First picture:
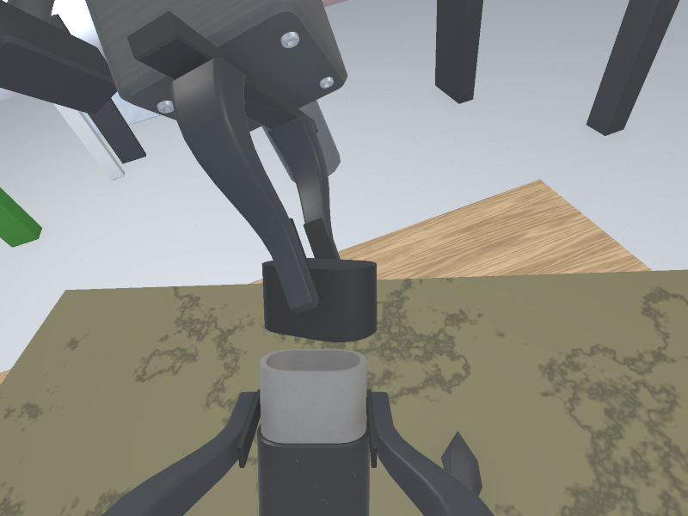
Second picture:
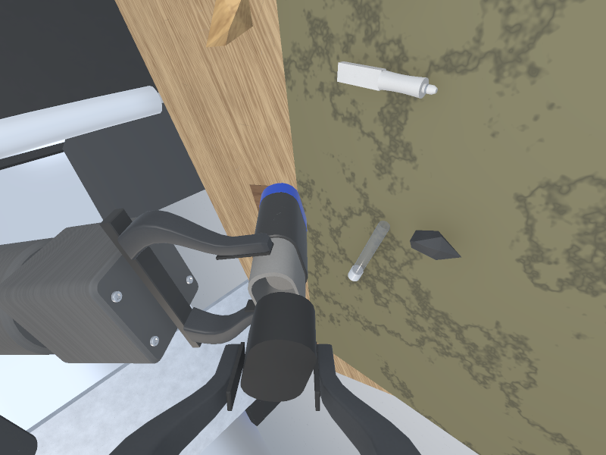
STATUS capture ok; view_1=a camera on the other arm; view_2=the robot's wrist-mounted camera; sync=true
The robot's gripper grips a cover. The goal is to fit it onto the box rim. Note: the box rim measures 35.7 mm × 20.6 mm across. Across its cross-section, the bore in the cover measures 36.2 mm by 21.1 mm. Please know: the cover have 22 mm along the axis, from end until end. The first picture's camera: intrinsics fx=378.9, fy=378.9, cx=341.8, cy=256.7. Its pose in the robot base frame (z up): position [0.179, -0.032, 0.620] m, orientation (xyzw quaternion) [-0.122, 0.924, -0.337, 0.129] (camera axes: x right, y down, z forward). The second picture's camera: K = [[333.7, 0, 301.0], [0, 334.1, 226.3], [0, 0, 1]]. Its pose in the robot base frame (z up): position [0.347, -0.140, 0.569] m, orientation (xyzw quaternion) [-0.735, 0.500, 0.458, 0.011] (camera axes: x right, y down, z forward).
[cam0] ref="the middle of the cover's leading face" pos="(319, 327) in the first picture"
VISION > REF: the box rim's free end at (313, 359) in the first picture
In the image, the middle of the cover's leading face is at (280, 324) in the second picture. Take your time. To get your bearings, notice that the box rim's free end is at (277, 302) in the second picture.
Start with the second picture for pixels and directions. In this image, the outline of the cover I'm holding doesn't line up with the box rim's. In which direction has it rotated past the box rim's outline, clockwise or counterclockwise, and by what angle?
Clockwise, 29°.
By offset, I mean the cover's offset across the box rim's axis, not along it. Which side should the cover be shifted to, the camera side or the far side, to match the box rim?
The camera side, 1 mm.
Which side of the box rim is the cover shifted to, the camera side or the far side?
The far side, 1 mm.
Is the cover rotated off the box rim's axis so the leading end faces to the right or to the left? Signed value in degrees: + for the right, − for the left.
1
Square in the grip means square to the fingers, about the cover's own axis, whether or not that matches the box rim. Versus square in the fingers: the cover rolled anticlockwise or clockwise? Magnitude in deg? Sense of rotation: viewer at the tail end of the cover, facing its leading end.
14° clockwise
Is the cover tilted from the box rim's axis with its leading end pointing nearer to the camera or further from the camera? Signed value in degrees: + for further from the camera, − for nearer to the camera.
1
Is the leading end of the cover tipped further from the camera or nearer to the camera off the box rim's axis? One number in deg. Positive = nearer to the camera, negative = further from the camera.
-1
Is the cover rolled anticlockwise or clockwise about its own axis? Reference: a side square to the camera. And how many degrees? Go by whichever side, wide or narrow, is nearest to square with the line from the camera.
9° clockwise
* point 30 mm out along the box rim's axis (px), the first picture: (312, 271)
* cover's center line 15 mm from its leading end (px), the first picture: (318, 283)
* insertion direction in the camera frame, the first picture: [0.00, 0.99, 0.10]
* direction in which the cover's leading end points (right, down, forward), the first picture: [0.02, 0.99, 0.11]
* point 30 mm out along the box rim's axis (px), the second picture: (273, 364)
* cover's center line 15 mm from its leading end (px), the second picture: (278, 357)
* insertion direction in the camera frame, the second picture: [0.00, -0.58, 0.81]
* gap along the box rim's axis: 11 mm
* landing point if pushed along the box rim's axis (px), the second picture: (281, 304)
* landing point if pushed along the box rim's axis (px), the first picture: (319, 358)
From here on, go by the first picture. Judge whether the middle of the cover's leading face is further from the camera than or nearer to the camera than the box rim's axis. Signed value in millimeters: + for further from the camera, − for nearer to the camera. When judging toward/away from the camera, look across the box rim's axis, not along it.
1
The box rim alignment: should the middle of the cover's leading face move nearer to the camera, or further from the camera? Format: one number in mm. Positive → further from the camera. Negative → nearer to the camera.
-1
